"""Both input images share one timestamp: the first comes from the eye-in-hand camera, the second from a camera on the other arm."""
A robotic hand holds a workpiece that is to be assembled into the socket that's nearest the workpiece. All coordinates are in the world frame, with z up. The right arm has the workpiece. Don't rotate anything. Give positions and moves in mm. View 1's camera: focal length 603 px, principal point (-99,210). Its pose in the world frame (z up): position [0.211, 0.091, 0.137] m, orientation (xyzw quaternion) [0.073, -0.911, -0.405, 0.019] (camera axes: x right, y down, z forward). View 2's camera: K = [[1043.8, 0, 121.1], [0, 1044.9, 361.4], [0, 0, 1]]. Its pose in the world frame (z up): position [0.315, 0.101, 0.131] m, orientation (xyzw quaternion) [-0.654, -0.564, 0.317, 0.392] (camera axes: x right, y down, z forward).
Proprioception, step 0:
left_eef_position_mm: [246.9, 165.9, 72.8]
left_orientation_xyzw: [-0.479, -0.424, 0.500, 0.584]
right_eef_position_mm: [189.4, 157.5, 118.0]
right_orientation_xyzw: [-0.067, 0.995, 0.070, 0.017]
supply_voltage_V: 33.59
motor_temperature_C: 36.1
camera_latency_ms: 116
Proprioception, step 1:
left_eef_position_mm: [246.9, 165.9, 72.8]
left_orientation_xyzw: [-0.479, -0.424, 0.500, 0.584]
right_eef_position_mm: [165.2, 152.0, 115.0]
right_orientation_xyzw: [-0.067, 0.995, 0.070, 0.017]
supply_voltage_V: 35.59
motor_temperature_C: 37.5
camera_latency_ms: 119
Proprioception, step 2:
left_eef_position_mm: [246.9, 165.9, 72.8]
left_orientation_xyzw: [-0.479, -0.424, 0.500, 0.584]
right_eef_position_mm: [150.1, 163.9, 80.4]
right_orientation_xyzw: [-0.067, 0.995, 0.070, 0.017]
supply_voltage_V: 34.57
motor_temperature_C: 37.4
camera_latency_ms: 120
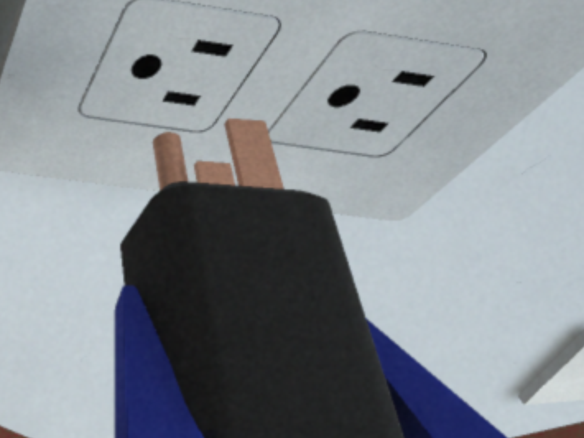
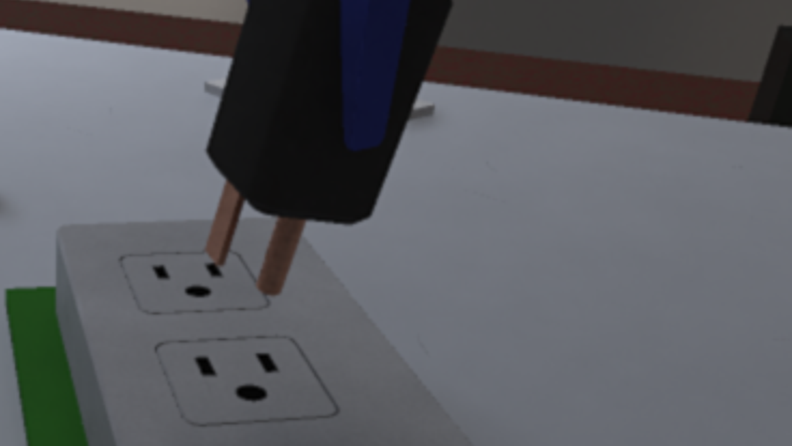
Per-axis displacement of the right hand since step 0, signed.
[-39.3, 6.4, -37.6]
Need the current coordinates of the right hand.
[150.1, 163.9, 80.4]
